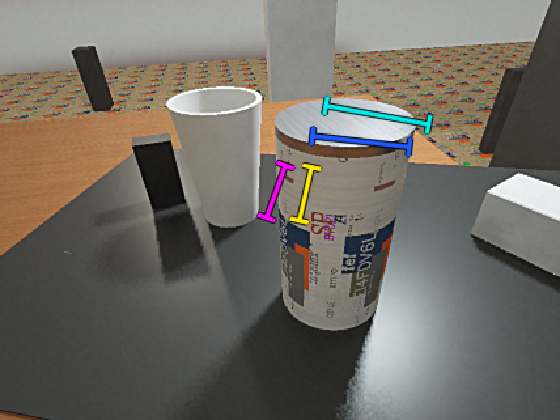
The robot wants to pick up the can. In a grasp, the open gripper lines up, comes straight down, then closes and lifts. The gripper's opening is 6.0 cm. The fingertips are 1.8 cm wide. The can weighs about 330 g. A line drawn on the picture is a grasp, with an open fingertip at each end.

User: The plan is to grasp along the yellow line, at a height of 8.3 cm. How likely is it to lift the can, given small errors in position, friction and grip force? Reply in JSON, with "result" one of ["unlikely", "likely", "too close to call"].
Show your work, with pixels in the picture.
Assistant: Open fingertips: [299, 220] and [311, 167]
Way in: a finger hits the can at [319, 144].
Answer: {"result": "unlikely"}
